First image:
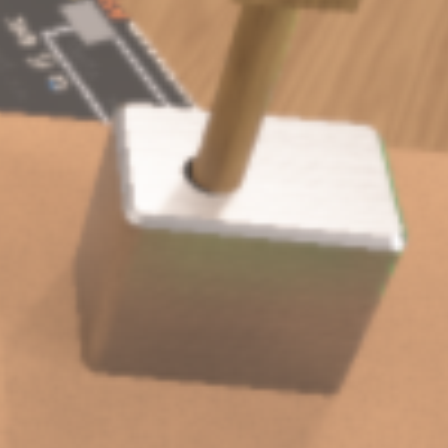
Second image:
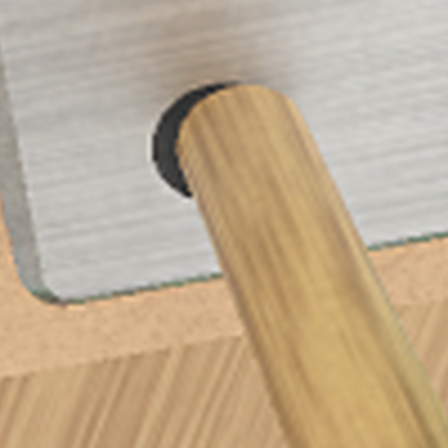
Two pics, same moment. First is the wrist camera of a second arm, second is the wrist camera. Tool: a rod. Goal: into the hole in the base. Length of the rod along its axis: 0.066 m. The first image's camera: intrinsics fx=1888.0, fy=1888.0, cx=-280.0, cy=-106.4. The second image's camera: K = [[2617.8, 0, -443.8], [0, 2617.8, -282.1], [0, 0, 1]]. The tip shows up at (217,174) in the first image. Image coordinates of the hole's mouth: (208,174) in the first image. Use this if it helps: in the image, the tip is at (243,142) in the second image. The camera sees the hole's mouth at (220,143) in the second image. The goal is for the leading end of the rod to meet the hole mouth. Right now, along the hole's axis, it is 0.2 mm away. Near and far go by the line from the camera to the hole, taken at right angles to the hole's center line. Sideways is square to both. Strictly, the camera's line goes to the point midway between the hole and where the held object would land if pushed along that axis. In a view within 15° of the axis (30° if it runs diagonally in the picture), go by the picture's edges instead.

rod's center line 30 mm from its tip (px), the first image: (262,32)
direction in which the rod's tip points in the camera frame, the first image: [-0.04, 0.76, 0.65]
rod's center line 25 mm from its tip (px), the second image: (350,393)
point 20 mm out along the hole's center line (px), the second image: (304,337)
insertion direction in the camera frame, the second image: [0.02, -0.36, 0.93]
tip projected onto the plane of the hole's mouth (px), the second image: (242,141)
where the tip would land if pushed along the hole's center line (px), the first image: (217,175)
